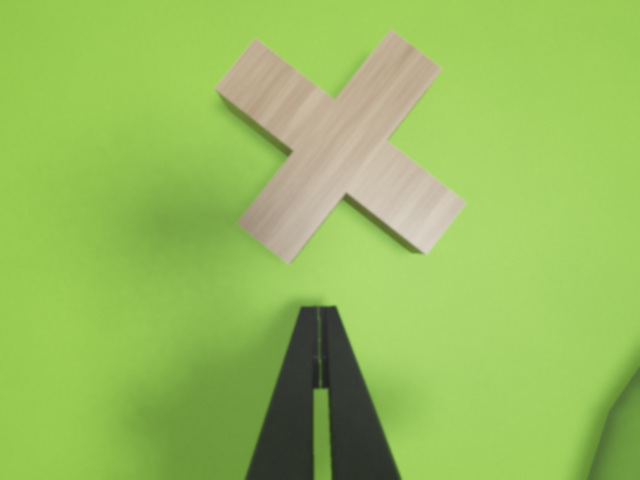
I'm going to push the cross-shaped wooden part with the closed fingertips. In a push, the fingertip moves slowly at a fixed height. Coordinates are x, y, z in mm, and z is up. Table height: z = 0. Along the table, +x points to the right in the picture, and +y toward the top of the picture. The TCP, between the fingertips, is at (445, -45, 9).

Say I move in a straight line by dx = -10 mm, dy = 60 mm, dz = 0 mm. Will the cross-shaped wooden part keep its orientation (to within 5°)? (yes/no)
no
